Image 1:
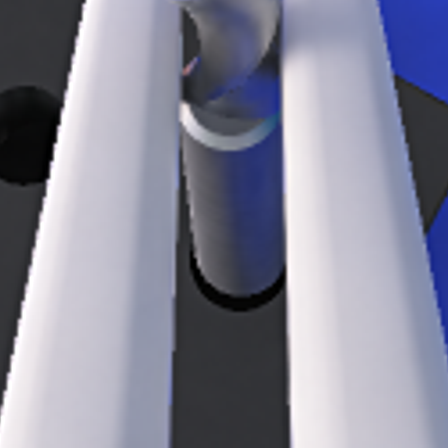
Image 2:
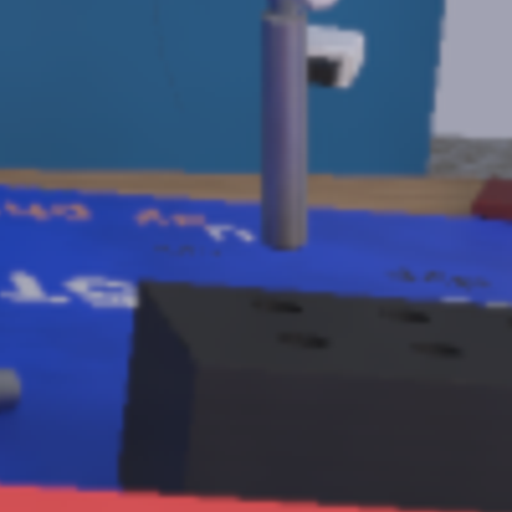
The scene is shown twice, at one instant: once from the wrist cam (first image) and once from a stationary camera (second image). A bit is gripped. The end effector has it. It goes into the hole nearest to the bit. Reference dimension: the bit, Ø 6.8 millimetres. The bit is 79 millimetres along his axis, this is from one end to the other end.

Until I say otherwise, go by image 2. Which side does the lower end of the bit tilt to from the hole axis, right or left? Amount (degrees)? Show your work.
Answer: Lower end at (284, 244)
30 mm back along its center line: (284, 47)
If it were straight, that would be at (306, 41)
The difference has a component of 21.4 px left
At about 6.9 px/mm, that's 21.4 / 6.9 = 3.1 mm
Its tail end leans asin(3.1 / 30) = 6° that way, so its lower end points right
So: 6 deg right
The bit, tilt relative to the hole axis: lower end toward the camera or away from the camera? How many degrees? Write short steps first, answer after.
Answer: If it were straight, the bit would be seen about 78° from end-on
It's seen about 70° from end-on
Its tail end leans 78 - 70 = 8° toward the camera, so its lower end points away from the camera
So: 8 deg away
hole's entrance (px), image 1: (240, 259)
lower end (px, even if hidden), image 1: (241, 252)
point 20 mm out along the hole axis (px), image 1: (244, 231)
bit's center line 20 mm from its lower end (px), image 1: (235, 169)
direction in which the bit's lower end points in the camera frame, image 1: [0.03, 0.50, 0.87]
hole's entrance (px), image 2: (275, 306)
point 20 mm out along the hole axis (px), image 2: (290, 171)
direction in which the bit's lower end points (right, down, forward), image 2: [0.01, 0.99, 0.17]
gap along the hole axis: 9.2 mm
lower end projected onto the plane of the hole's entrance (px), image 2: (277, 306)
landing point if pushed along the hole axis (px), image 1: (239, 264)
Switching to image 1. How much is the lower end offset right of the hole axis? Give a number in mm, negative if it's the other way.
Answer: 0.0
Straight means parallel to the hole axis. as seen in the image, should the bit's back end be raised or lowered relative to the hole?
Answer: it should be lowered.
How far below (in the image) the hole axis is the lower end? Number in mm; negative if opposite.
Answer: +0.4
